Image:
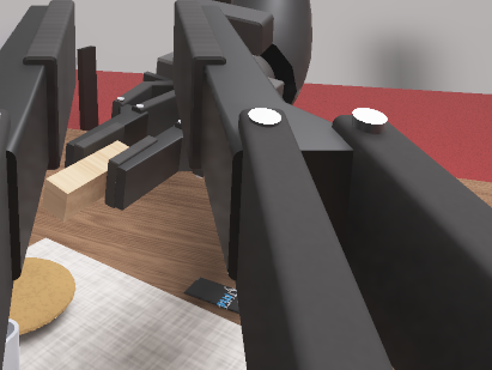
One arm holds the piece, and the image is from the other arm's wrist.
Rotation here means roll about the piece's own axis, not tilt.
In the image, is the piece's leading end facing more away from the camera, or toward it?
toward
